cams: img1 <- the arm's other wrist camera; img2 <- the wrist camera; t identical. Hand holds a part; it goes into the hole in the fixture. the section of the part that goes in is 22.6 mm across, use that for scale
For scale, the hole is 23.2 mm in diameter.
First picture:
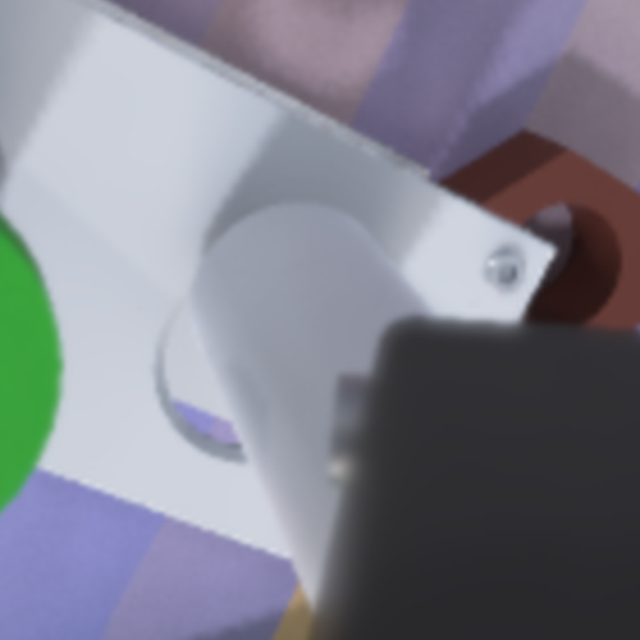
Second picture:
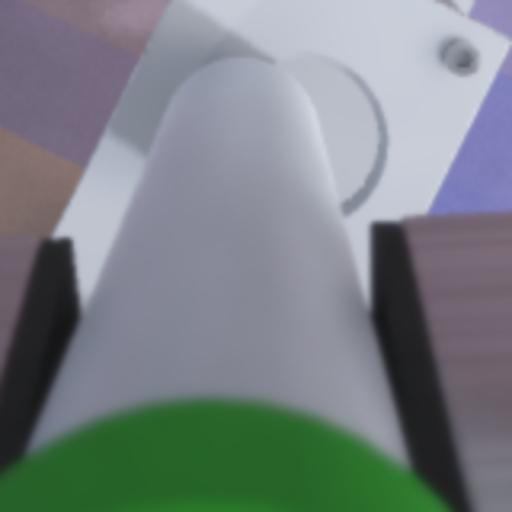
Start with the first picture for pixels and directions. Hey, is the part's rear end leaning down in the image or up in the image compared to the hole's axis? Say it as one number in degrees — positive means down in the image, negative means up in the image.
6
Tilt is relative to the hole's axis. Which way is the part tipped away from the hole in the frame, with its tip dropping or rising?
rising
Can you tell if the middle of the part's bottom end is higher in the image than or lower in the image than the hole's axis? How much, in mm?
Higher, 8.3 mm
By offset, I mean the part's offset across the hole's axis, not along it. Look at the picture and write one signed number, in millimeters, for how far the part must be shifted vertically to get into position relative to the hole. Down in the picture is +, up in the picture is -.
+8.3 mm
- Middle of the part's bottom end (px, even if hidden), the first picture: [288, 293]
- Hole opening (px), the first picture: [267, 357]
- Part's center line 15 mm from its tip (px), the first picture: [324, 352]
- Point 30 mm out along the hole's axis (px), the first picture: [341, 465]
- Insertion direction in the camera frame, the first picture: [-0.36, -0.16, 0.92]
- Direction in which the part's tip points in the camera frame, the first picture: [-0.36, -0.27, 0.89]
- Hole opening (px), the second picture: [299, 140]
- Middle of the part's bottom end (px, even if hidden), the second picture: [240, 134]
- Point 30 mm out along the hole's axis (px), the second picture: [282, 212]
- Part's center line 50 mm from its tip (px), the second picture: [231, 278]
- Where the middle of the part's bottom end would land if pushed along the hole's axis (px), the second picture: [243, 129]
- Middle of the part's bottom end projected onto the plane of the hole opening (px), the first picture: [281, 286]
